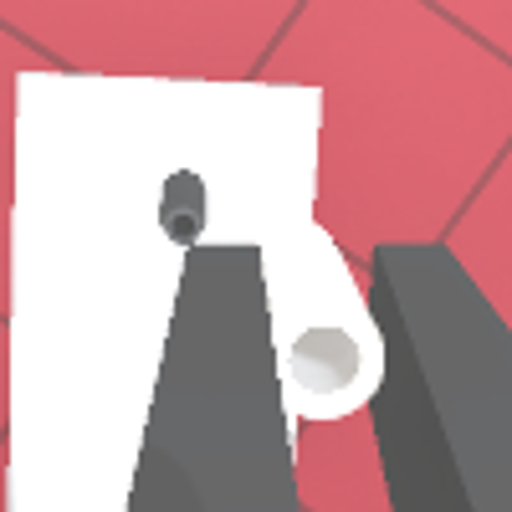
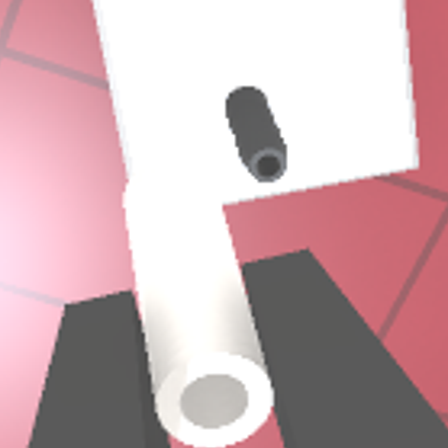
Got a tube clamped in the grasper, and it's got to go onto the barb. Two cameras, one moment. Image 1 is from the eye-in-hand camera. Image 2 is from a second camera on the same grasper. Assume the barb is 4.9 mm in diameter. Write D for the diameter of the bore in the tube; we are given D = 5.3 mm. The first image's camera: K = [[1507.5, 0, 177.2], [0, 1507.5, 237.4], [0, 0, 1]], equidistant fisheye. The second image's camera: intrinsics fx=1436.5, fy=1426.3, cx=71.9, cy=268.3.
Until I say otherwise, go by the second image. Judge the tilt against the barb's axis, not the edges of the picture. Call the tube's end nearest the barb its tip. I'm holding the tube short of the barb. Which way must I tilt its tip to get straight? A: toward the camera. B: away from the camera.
B
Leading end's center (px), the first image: x=291, y=264
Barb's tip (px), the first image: x=183, y=226
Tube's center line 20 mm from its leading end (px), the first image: x=309, y=317
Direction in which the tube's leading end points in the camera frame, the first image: [0.00, -0.19, 0.98]
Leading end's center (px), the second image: x=170, y=196
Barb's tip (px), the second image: x=268, y=166
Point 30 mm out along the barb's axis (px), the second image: x=326, y=319
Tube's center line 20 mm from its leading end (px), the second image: x=194, y=310
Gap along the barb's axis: 5.9 mm
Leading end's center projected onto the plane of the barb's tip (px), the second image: x=164, y=170
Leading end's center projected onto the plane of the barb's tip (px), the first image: x=286, y=248

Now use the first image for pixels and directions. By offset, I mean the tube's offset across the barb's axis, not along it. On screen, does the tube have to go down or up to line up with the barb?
Up

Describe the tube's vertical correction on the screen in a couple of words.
Move it up
